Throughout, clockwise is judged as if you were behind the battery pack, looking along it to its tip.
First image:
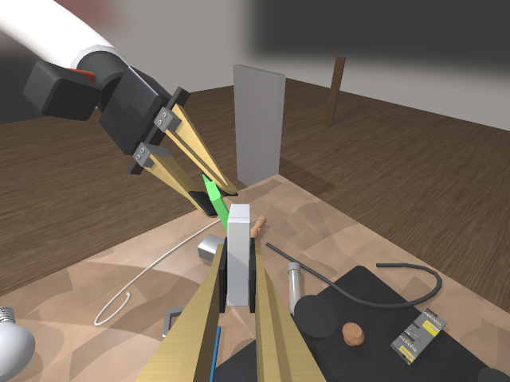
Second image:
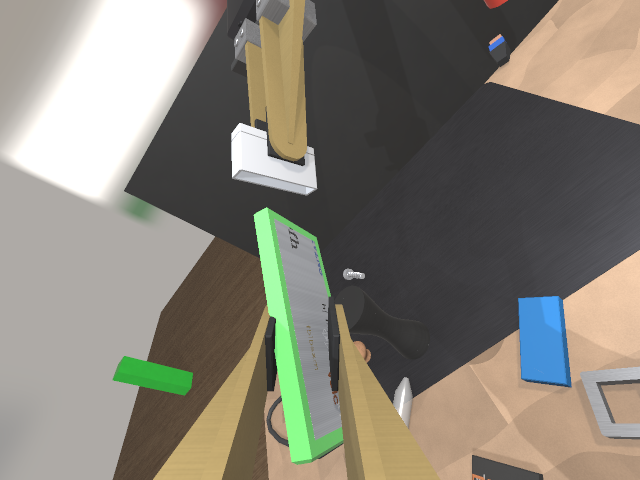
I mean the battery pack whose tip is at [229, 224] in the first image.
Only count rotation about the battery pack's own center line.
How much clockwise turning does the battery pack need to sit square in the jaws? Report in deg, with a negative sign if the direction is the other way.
30.8
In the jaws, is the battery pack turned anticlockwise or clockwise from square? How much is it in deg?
30.8 deg anticlockwise
